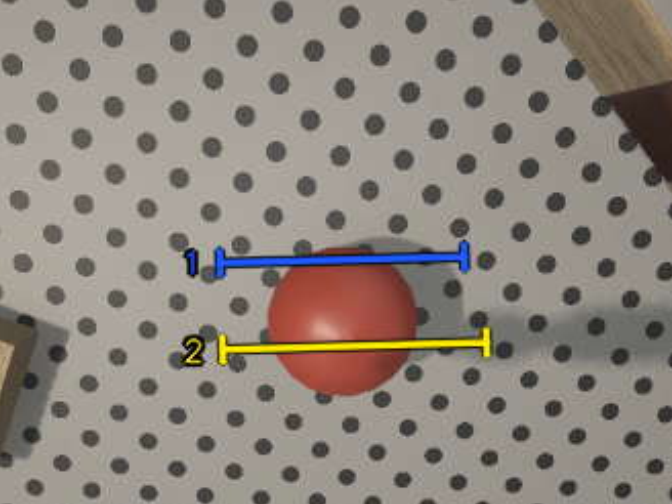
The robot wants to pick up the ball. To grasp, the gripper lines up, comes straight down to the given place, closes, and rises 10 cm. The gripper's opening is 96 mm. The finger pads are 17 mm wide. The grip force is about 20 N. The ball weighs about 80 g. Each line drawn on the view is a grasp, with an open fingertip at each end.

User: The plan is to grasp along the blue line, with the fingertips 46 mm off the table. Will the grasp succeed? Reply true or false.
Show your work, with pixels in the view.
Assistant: Open fingertips: [220, 263] and [464, 256]
Way in: clear.
The fingers overlap it by 10 mm from their tips.
They meet a corner or a slope.
That's too steep for friction to hold.
Answer: false
